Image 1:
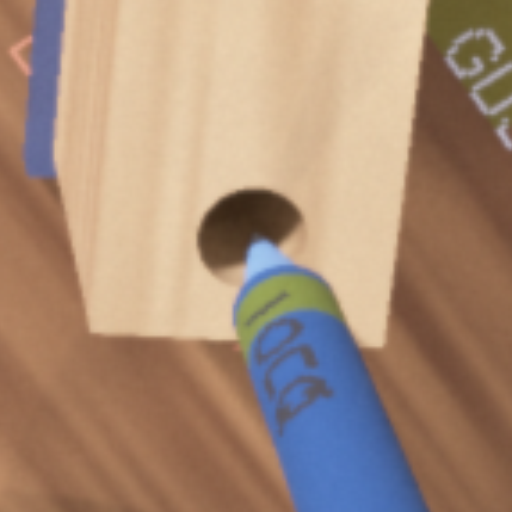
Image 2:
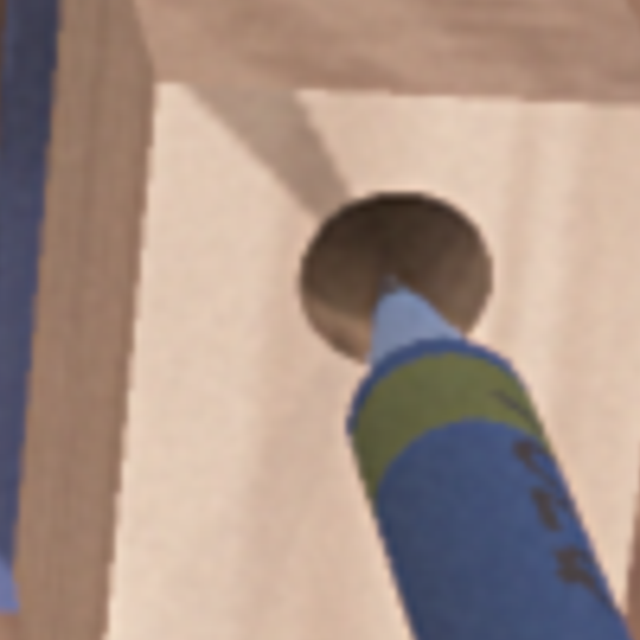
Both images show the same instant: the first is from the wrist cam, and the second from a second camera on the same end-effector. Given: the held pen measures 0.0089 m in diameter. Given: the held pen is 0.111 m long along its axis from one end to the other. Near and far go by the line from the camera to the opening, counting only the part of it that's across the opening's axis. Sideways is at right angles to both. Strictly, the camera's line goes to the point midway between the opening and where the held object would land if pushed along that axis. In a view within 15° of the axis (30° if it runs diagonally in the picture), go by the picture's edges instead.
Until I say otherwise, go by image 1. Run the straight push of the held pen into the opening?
Yes. It's lined up and straight, so push it straight in.
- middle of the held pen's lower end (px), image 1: (256, 238)
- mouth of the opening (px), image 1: (252, 238)
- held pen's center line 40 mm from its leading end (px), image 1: (345, 470)
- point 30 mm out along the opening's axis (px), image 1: (314, 404)
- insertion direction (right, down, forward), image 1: [0.01, -0.27, 0.96]
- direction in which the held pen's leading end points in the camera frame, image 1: [0.01, -0.27, 0.96]
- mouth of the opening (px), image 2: (395, 279)
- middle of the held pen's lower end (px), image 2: (389, 283)
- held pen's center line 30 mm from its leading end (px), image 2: (501, 587)
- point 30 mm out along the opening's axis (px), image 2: (510, 583)
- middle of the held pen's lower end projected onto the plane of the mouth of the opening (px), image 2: (388, 282)
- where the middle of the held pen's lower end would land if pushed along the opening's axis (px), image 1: (256, 237)
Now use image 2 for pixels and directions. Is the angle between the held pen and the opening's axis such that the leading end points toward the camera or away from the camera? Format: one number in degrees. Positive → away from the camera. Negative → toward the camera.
0.0
